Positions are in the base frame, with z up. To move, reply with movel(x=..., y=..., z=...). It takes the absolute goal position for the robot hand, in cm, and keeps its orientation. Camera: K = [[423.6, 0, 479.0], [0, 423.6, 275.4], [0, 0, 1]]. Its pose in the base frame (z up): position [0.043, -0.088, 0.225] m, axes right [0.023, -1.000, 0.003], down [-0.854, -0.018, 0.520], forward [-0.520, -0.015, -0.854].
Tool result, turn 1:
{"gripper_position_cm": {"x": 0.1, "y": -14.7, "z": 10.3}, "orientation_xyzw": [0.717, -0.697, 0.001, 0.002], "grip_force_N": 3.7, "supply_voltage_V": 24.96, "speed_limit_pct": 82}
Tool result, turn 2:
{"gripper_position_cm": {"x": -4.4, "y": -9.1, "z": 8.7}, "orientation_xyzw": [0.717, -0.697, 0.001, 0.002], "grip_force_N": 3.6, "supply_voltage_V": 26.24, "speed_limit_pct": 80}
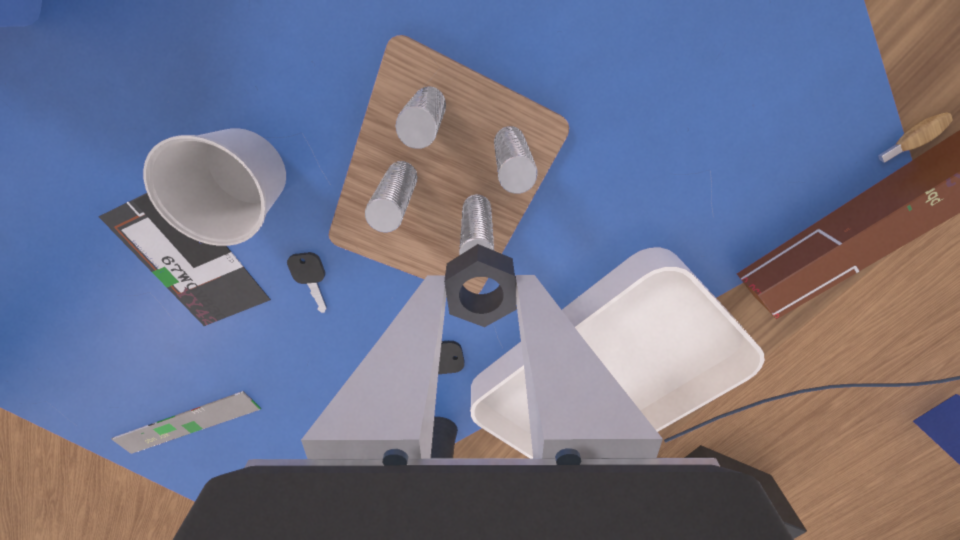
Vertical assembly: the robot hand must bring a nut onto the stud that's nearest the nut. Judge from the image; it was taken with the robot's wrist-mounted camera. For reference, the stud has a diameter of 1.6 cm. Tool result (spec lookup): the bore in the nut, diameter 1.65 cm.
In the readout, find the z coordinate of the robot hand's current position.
8.7

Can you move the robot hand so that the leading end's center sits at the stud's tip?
movel(x=-4.5, y=-8.9, z=6.6)

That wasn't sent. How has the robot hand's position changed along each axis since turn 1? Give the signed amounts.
{"x": -4.5, "y": 5.6, "z": -1.6}

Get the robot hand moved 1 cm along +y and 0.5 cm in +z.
movel(x=-4.4, y=-8.1, z=9.2)
